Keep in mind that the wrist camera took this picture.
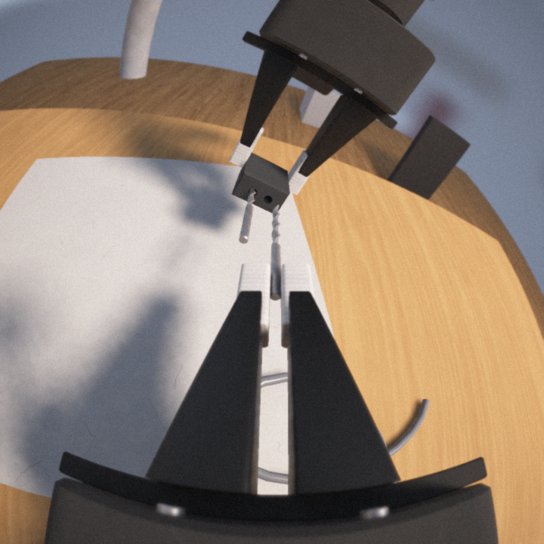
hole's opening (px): (268, 199)
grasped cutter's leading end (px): (276, 207)
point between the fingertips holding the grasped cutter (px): (275, 276)
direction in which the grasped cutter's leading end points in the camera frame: [0.01, -0.66, 0.75]
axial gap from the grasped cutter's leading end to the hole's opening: 11.9 mm
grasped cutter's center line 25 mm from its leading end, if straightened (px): (276, 233)
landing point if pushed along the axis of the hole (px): (276, 197)
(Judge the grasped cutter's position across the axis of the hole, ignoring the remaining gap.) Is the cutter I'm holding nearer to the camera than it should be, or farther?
It's nearer than it should be.
